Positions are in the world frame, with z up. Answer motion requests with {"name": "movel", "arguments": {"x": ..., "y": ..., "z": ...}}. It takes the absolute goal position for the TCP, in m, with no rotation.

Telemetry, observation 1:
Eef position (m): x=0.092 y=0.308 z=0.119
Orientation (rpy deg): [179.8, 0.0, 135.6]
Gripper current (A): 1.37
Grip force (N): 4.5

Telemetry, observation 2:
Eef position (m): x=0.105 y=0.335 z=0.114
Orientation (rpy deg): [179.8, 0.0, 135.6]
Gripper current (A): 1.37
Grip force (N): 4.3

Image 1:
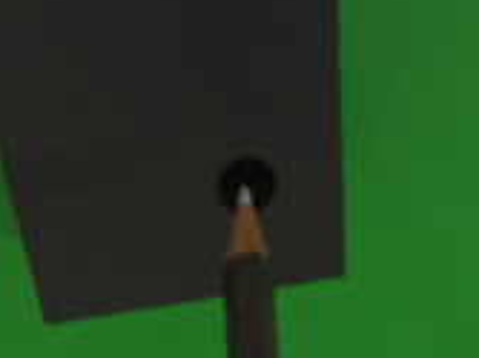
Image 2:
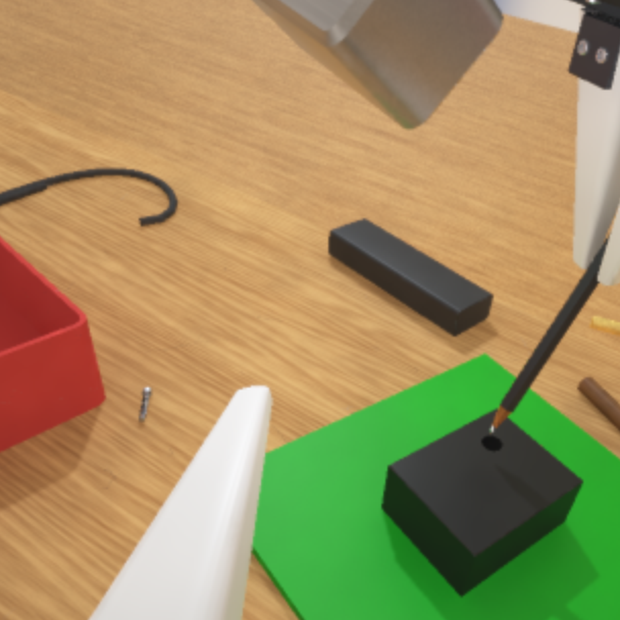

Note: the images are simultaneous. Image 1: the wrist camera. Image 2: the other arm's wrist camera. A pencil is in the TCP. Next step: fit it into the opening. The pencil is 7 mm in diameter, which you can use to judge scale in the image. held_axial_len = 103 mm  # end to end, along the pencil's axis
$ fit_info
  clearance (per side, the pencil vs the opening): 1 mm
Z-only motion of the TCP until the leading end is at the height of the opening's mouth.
{"name": "movel", "arguments": {"x": 0.105, "y": 0.335, "z": 0.104}}
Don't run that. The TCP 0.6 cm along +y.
{"name": "movel", "arguments": {"x": 0.105, "y": 0.341, "z": 0.114}}
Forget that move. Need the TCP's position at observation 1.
x=0.092 y=0.308 z=0.119
